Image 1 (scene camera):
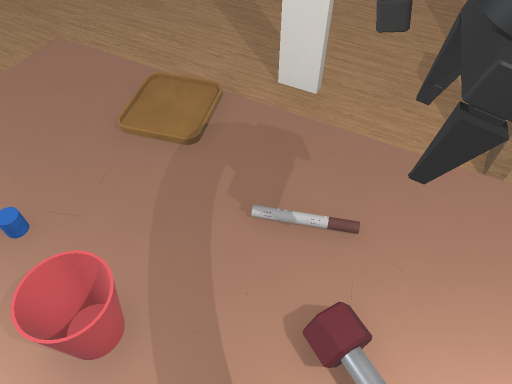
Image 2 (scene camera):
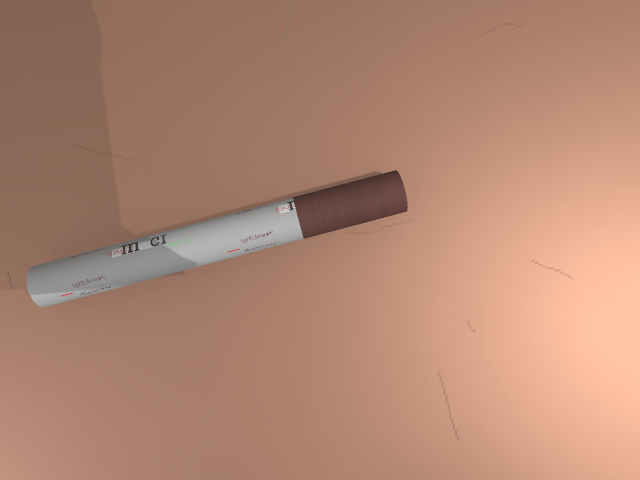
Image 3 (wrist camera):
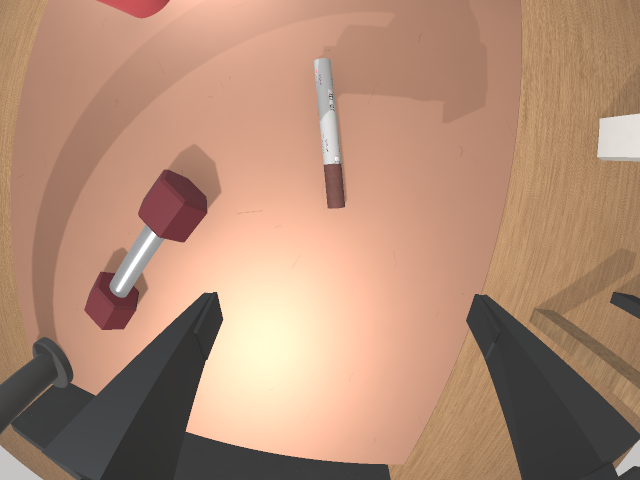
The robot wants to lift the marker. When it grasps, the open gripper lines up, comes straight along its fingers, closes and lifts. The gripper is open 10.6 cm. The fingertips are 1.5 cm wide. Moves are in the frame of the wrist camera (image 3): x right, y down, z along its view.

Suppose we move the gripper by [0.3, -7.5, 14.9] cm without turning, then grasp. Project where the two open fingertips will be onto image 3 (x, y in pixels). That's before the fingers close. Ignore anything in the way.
[277, 187] and [394, 189]

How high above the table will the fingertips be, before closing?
1.4 cm

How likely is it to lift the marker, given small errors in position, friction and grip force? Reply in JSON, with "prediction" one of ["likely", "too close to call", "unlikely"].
{"prediction": "too close to call"}

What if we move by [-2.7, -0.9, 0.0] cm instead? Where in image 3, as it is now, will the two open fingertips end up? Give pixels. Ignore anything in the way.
[163, 282] and [413, 290]

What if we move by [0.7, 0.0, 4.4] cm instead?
[257, 289] and [445, 290]
